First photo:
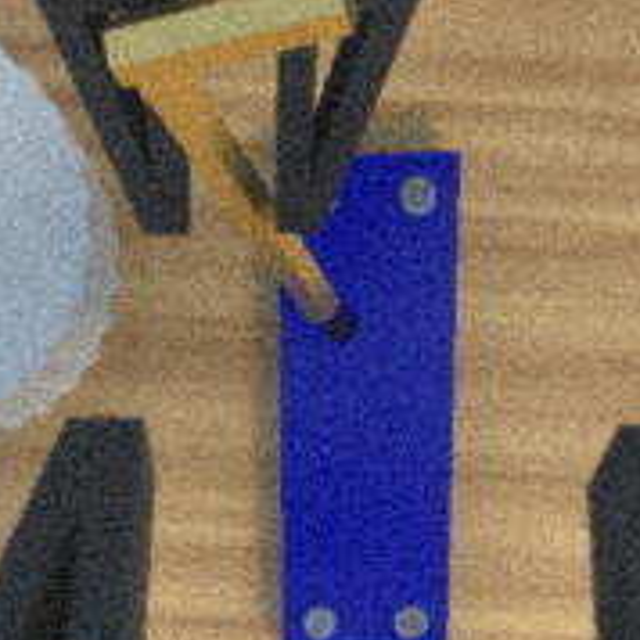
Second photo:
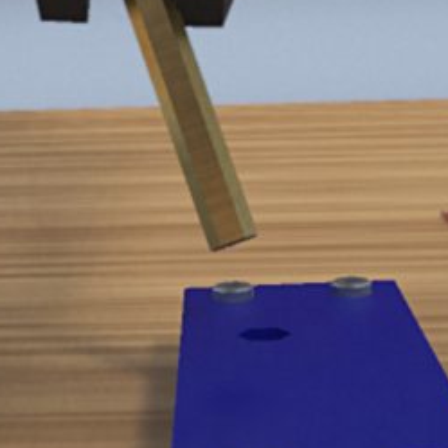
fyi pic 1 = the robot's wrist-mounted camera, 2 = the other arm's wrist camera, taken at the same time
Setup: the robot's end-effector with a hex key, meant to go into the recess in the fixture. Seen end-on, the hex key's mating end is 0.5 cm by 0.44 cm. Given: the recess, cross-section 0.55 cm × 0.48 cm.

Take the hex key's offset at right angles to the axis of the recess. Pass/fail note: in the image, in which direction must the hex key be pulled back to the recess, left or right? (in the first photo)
Right
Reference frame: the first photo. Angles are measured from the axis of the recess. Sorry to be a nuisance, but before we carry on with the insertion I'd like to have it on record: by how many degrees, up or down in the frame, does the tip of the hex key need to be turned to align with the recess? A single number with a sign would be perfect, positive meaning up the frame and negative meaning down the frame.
+12°
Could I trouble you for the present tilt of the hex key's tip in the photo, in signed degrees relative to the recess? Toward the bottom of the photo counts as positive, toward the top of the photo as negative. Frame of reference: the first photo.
+12°
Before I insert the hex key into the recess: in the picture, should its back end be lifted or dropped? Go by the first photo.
Dropped
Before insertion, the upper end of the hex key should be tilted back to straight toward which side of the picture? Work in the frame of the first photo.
Right
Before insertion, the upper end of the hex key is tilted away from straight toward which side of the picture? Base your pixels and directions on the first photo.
Left
